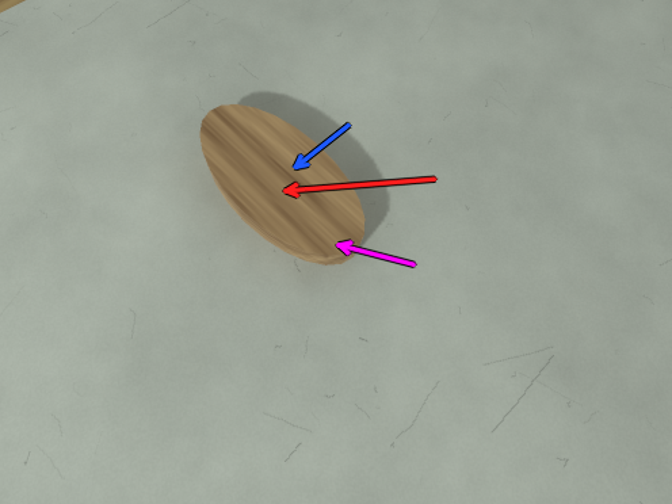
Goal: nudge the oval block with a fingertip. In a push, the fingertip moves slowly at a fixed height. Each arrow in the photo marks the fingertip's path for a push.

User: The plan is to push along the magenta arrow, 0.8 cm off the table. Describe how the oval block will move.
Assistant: It slides, and turns clockwise by about 15° (seen from above).
